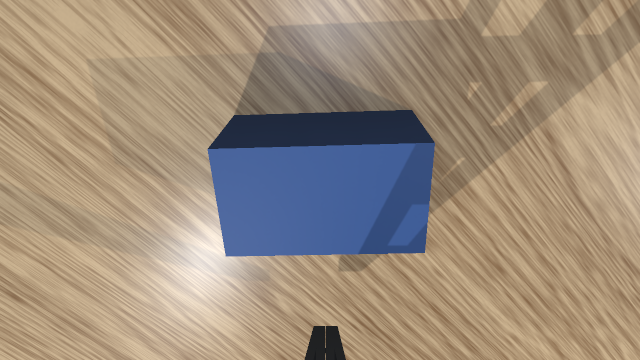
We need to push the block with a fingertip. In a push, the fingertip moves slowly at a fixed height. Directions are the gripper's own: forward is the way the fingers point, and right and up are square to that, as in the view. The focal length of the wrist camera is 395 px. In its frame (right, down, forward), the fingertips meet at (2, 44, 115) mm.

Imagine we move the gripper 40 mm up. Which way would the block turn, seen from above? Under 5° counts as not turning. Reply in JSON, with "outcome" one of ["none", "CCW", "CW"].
{"outcome": "none"}

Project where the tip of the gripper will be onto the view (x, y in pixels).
(323, 211)

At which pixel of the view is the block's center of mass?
(323, 179)
